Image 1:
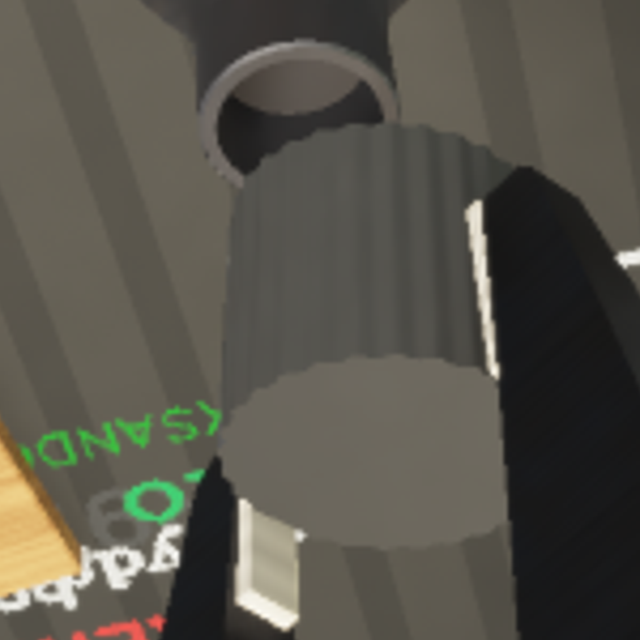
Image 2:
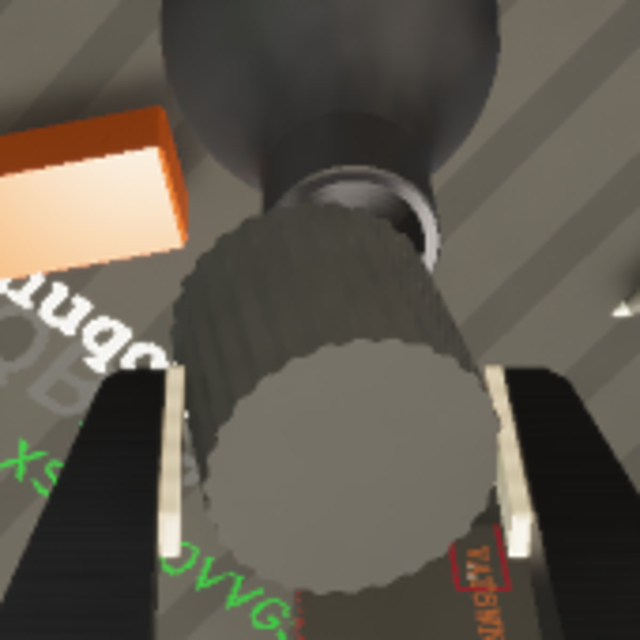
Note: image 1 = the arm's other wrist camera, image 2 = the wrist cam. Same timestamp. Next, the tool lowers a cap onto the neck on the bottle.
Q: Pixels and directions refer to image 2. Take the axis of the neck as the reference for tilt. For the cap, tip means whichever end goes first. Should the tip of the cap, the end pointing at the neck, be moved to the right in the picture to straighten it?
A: Yes
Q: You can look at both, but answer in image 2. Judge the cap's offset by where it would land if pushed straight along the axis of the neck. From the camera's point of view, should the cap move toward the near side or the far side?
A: Toward the far side.
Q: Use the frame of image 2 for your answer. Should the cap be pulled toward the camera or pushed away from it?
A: pushed
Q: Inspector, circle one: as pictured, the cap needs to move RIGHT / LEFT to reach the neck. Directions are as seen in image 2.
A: Right
